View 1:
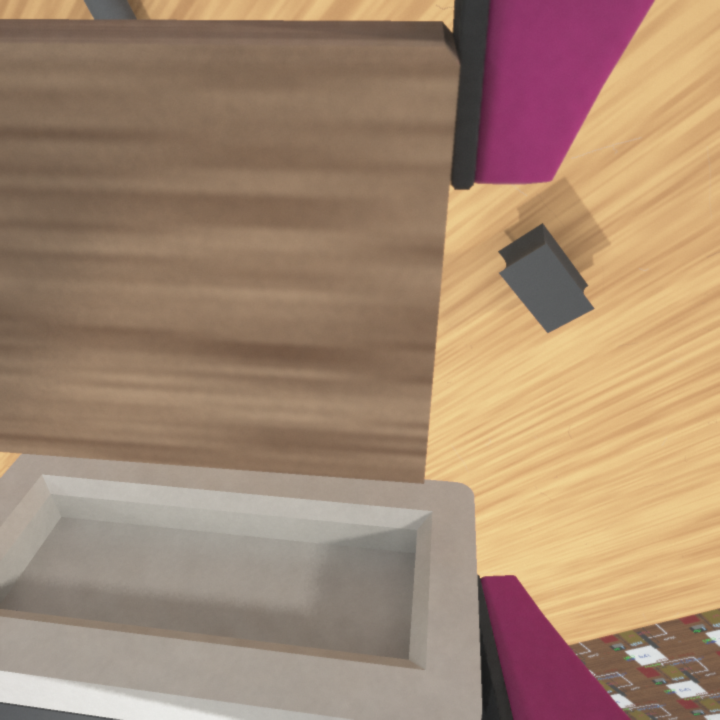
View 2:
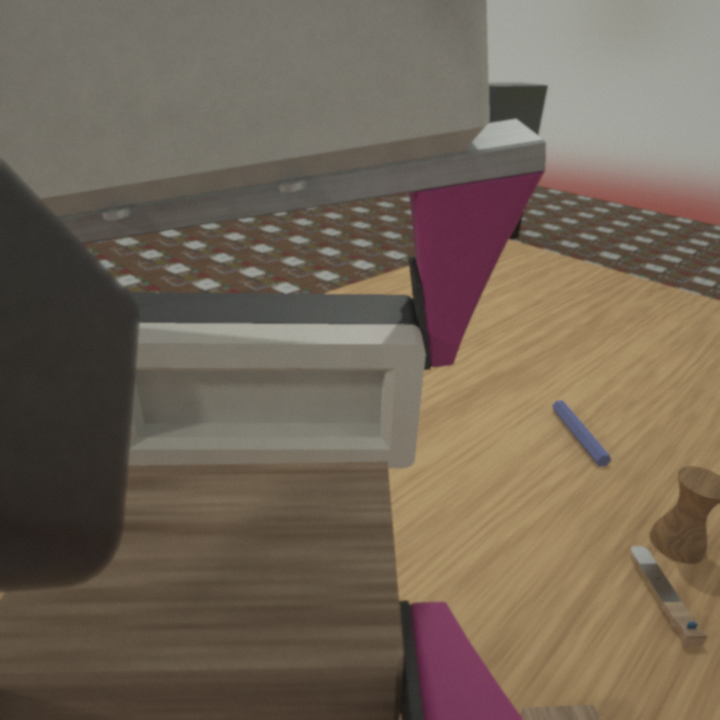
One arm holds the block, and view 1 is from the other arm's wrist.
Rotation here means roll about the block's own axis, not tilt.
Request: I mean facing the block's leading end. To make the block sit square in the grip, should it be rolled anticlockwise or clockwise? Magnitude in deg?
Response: 0 degrees
